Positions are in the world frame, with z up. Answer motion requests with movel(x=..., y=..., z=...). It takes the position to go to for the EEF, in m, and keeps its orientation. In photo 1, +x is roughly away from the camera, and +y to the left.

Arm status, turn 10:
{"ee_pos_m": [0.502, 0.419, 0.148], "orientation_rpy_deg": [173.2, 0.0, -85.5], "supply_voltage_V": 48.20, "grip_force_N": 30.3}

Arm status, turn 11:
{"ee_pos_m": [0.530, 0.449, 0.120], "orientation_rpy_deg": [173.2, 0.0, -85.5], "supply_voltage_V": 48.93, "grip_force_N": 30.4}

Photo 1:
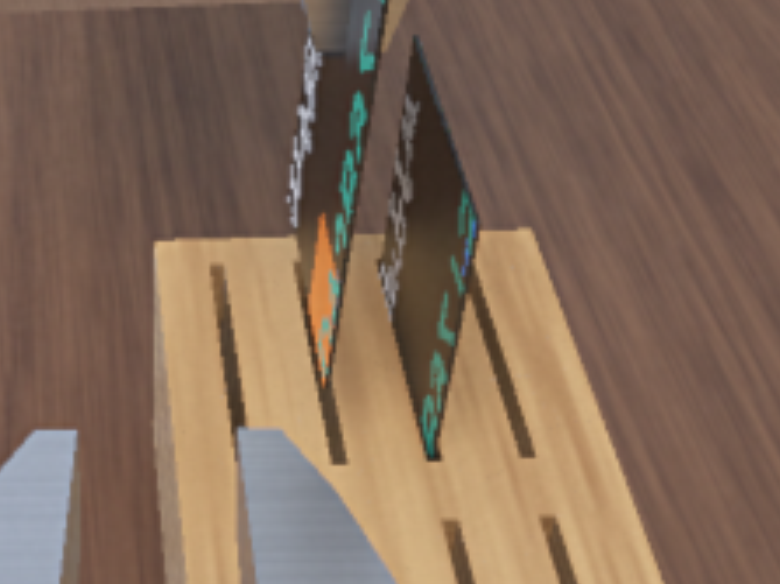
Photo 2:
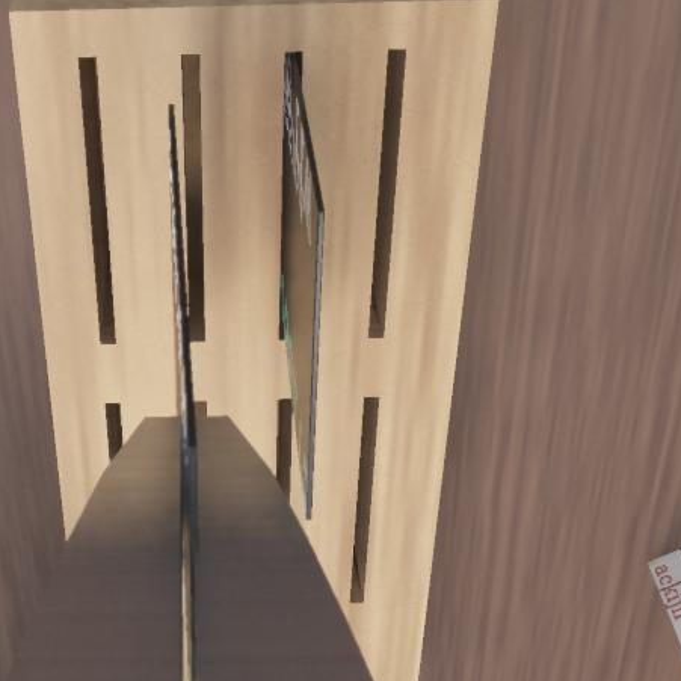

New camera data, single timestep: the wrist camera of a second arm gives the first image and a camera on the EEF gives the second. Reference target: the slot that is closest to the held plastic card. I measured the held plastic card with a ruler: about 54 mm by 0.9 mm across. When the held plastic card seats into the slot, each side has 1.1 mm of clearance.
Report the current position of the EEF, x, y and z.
[0.530, 0.449, 0.120]
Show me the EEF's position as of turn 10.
[0.502, 0.419, 0.148]
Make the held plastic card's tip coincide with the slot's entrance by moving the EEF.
movel(x=0.530, y=0.446, z=0.103)
